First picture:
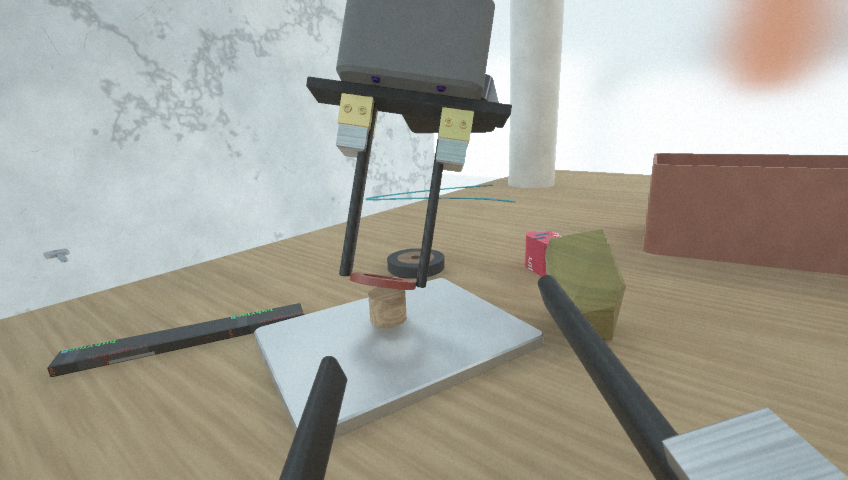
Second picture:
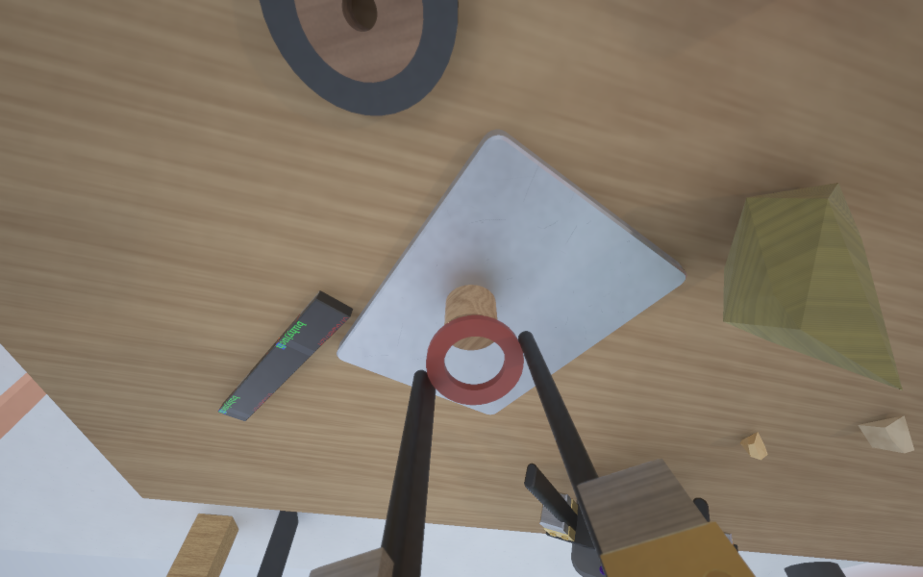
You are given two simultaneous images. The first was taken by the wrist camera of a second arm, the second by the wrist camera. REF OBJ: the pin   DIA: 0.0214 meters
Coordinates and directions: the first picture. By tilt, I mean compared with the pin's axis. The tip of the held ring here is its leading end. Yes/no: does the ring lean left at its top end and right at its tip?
no
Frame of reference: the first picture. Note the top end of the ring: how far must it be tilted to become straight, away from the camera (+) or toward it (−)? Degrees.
-18.2°
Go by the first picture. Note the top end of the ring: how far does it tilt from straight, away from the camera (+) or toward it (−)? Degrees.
18.2°
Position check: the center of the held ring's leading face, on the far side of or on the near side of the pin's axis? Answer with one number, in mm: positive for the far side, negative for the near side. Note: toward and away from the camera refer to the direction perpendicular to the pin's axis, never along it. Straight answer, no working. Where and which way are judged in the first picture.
-5.8
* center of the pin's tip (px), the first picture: (386, 292)
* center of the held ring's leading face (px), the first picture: (382, 284)
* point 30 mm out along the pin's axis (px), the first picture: (383, 243)
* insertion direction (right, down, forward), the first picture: [0.03, 0.96, 0.29]
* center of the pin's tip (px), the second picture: (471, 333)
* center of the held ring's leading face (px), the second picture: (474, 358)
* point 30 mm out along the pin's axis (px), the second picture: (472, 402)
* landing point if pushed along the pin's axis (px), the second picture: (474, 343)
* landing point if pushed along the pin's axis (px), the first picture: (383, 297)
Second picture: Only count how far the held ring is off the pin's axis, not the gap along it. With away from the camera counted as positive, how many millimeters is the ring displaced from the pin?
6.0 mm
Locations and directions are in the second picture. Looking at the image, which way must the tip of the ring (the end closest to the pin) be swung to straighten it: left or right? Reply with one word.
right
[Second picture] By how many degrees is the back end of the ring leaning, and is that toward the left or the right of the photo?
2.3°, toward the right.
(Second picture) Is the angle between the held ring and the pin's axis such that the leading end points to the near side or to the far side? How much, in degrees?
far side, 21.7 degrees
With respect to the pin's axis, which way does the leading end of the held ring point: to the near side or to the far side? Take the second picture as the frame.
far side
